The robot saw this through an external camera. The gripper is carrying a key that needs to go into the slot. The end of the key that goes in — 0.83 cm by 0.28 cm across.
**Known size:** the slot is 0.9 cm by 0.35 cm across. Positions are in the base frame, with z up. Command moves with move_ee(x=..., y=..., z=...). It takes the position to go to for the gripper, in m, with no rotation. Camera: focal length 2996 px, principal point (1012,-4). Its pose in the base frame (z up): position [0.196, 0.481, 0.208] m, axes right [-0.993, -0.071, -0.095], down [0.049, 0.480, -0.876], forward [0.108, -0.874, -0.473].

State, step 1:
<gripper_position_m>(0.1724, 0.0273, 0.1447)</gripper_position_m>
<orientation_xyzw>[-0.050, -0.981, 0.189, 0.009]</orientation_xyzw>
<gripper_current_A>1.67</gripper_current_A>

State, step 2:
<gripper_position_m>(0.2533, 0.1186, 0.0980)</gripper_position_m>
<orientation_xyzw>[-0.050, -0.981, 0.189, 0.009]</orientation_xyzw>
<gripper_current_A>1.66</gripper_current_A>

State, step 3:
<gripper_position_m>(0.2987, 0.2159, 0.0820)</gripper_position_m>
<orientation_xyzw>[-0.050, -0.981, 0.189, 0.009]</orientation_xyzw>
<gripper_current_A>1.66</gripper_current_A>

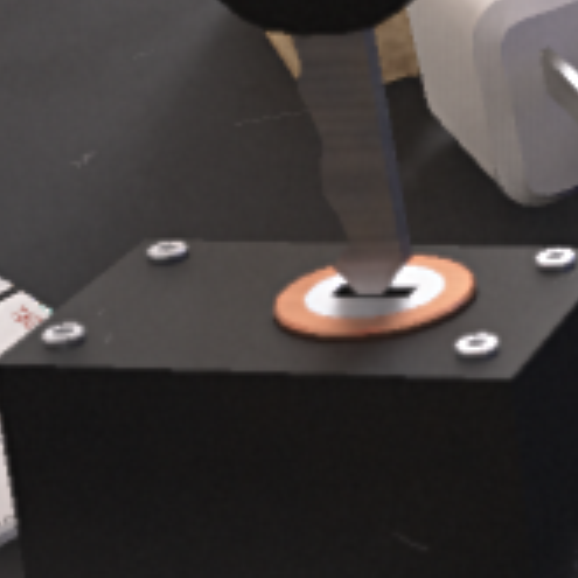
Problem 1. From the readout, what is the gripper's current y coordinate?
0.2159 m

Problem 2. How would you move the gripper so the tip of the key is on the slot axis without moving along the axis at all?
move_ee(x=0.2987, y=0.2160, z=0.0820)

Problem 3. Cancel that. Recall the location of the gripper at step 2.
(0.2533, 0.1186, 0.0980)
